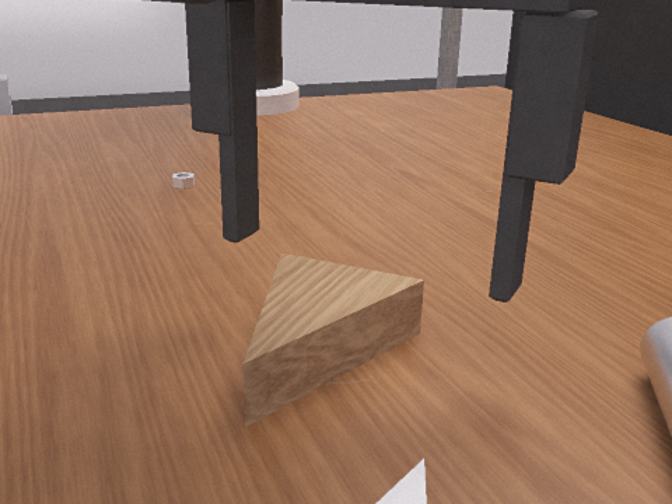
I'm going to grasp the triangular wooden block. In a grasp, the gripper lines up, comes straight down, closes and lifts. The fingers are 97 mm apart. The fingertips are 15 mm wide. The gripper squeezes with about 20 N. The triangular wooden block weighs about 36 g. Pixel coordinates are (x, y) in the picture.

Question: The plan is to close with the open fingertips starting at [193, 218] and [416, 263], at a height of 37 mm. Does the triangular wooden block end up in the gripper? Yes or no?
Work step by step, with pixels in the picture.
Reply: Way in: clear.
Between the pads: nothing. They close 14 mm short of it.
Answer: No
